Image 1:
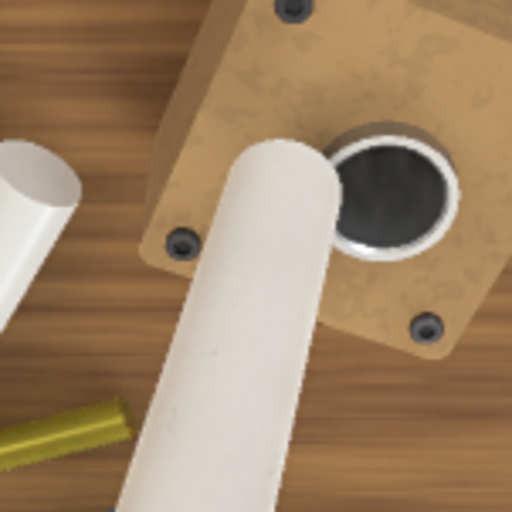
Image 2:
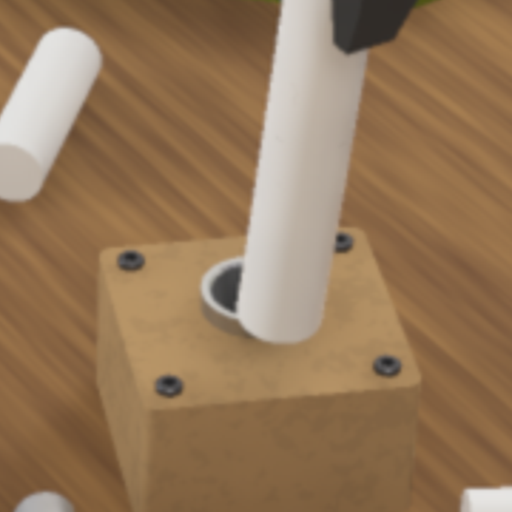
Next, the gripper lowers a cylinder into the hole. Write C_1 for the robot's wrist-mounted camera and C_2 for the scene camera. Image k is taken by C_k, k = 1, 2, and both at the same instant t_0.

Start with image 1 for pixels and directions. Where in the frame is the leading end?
[284, 190]
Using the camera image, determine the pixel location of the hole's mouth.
[384, 200]
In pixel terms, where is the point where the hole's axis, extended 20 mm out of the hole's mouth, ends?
[393, 286]
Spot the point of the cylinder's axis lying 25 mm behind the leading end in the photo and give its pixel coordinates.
[254, 298]
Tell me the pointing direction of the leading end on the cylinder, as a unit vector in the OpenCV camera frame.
[0.16, -0.61, 0.78]
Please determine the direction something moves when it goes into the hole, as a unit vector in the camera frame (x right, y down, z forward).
[0.01, -0.63, 0.78]
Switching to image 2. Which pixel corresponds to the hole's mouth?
[255, 288]
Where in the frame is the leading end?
[279, 313]
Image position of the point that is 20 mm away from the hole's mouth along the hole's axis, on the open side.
[260, 198]
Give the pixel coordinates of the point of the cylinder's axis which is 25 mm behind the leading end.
[295, 211]
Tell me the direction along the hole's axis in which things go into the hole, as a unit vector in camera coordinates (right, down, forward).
[0.01, 0.81, 0.59]
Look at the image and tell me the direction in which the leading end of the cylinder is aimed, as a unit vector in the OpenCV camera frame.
[-0.05, 0.72, 0.69]
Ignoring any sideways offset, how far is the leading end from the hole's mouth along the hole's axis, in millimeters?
4.9 mm
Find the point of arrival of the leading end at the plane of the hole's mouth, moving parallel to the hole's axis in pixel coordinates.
[278, 335]
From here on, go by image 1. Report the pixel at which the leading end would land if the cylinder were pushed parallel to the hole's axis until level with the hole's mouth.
[283, 171]
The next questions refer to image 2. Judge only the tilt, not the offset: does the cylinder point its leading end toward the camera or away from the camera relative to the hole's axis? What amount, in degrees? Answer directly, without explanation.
7° away
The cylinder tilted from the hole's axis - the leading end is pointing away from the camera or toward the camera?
away
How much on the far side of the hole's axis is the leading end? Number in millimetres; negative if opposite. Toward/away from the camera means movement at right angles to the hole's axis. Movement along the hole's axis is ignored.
-13.8
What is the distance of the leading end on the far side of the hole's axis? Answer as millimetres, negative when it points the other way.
-13.8
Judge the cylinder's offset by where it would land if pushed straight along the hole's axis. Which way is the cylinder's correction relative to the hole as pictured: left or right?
Left
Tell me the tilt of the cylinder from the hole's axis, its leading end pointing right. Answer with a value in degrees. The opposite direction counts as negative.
-4
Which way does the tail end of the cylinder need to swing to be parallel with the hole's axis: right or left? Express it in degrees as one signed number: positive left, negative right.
4
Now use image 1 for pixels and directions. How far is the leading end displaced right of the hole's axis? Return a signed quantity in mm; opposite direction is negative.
-13.4
